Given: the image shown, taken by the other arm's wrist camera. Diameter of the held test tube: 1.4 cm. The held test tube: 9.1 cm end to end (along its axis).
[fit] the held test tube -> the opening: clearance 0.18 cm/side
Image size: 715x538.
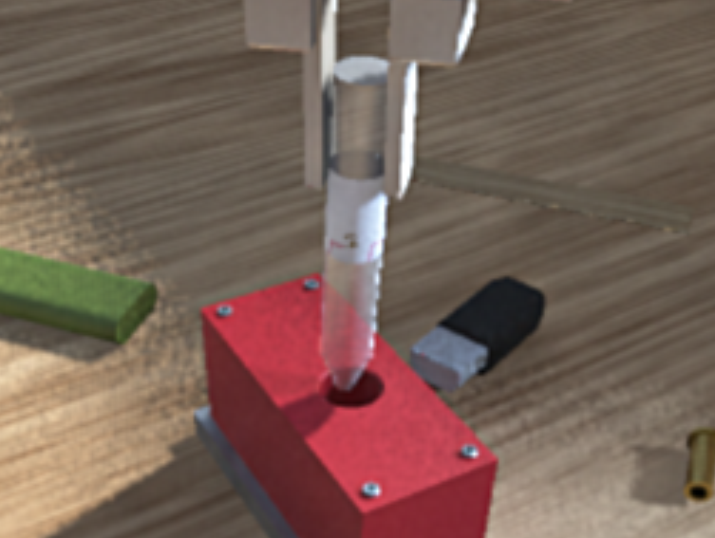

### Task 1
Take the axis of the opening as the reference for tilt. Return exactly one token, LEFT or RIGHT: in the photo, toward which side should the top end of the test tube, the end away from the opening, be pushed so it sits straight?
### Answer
LEFT
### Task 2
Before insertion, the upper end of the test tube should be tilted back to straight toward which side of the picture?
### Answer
Left
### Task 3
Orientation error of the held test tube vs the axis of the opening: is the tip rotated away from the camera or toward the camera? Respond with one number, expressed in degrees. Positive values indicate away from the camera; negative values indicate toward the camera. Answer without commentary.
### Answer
+1.0
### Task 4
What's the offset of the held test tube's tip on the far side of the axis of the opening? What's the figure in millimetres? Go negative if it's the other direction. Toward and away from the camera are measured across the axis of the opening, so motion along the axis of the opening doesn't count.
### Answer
0
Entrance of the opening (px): (350, 386)
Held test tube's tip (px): (343, 386)
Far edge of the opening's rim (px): (351, 366)
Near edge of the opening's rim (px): (350, 406)
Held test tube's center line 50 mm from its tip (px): (354, 232)
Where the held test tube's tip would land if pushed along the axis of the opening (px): (343, 387)
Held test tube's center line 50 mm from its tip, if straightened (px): (348, 230)
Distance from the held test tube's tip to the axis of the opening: 2 mm
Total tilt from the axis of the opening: 2.0°
